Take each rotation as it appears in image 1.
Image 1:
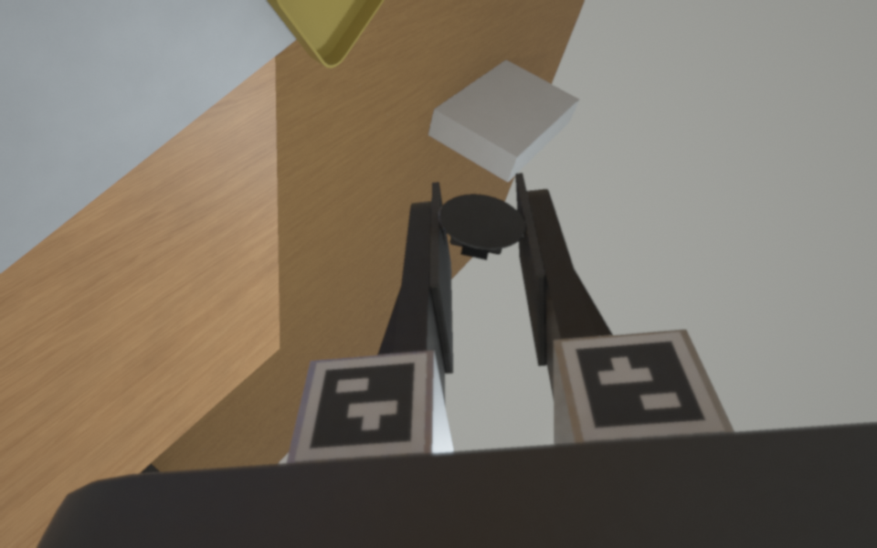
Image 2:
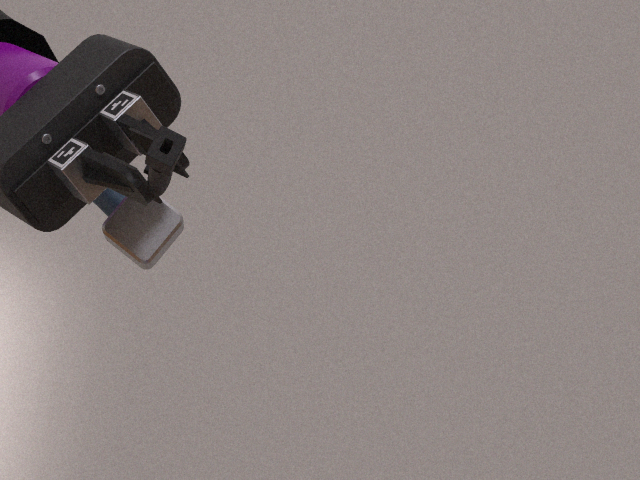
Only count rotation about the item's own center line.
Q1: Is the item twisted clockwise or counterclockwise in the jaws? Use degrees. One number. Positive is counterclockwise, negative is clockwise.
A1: -18

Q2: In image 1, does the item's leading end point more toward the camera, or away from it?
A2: Away

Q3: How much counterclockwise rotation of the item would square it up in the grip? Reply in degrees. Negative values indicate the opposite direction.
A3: 18
